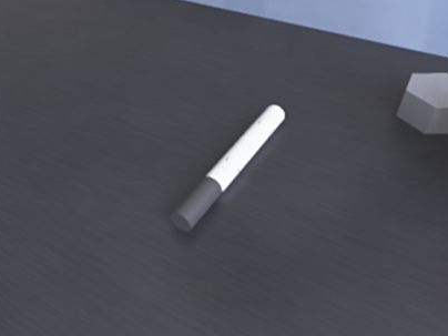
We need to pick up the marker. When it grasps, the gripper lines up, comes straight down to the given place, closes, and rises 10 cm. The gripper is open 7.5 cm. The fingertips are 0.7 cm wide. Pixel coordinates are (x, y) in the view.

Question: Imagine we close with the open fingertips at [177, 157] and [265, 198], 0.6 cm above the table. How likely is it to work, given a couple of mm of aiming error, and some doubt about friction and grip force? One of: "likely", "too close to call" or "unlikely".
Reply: likely
